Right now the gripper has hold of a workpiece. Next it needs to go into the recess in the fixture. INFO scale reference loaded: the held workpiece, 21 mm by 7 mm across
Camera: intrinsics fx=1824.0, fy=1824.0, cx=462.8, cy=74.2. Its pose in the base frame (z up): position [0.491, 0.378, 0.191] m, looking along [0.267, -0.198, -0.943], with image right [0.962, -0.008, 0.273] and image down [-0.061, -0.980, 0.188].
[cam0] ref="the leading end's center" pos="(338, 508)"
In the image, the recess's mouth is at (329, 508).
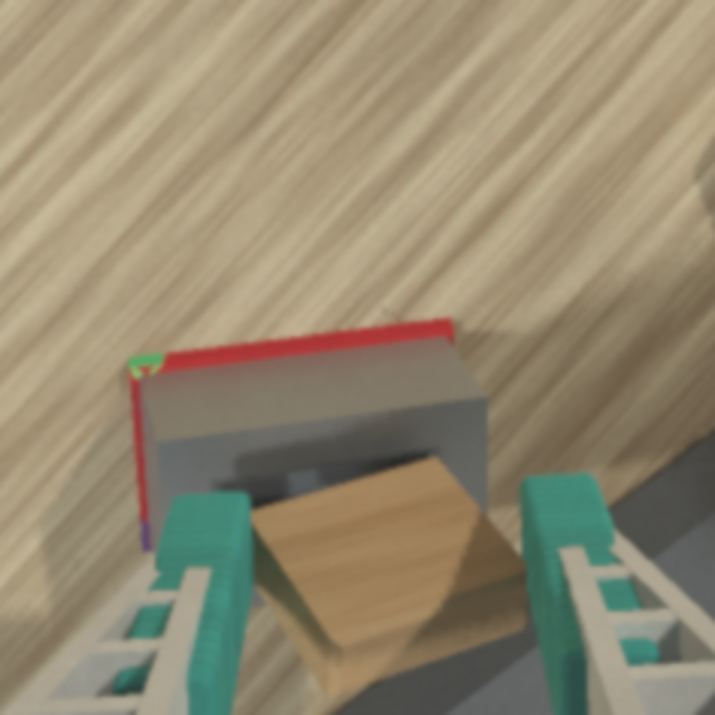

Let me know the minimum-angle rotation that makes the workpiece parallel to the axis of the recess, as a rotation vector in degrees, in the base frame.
[-9, -13, -1]

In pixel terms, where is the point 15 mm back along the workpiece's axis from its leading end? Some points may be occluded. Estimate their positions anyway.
(407, 599)

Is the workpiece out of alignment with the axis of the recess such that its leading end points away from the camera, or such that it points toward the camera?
Toward

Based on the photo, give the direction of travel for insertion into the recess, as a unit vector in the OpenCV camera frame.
[-0.28, -0.26, 0.93]

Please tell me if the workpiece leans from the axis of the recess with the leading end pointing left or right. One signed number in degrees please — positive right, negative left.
-9

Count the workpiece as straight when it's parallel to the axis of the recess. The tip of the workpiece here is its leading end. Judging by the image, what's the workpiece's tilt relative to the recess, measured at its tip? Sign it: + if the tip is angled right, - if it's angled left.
-9°

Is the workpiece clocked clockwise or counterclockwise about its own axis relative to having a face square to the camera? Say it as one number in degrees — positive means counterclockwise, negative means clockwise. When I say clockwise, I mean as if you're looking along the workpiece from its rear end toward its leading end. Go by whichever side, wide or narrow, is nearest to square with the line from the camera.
-30

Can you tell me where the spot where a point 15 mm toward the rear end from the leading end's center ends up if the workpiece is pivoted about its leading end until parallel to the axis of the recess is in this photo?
(373, 585)

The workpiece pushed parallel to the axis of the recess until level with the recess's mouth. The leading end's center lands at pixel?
(327, 483)

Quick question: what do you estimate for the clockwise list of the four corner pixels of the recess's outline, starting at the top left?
(221, 488), (431, 457), (433, 527), (224, 559)

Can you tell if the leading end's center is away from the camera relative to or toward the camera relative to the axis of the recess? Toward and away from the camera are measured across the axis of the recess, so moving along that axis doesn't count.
Toward

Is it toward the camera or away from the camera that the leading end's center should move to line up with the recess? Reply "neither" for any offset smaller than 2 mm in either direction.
Away

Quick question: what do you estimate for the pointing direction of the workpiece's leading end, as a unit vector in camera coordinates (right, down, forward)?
[-0.48, -0.39, 0.78]

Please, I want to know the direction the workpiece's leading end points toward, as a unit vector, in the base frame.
[-0.23, 0.23, -0.95]

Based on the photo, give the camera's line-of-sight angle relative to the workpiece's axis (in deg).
45°
